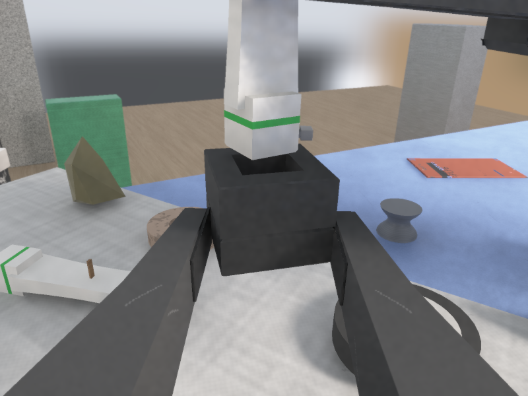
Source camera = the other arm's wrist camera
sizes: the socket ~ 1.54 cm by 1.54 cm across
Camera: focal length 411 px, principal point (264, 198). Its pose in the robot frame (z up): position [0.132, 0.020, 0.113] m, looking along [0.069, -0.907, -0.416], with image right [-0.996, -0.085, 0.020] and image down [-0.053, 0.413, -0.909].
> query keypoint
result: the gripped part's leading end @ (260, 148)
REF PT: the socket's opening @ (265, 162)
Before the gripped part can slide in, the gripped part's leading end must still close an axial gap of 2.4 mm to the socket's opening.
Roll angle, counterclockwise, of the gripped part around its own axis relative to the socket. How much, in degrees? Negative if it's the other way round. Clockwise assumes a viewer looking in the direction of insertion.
+19.1
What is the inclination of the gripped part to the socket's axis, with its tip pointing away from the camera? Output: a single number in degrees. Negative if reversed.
+0.1
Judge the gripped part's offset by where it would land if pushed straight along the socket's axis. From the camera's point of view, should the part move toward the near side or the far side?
Toward the near side.
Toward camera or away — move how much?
3.7 mm toward the camera.
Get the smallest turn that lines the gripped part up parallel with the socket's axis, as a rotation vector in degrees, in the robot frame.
[0, 1, 0]
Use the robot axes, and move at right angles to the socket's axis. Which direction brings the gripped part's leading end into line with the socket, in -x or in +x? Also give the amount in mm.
1.7 mm -x
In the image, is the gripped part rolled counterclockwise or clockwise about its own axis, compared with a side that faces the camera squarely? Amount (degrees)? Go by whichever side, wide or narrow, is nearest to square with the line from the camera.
33.1° counterclockwise
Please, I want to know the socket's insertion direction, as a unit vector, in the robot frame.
[-0.01, 0.00, -1.00]
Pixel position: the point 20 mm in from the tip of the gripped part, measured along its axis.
(262, 69)
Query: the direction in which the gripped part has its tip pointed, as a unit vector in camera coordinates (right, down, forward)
[-0.03, 0.91, 0.42]
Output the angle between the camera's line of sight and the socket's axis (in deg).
70.4
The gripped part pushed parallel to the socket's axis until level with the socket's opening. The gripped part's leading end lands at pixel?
(260, 157)
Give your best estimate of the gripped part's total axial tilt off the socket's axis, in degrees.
0.9
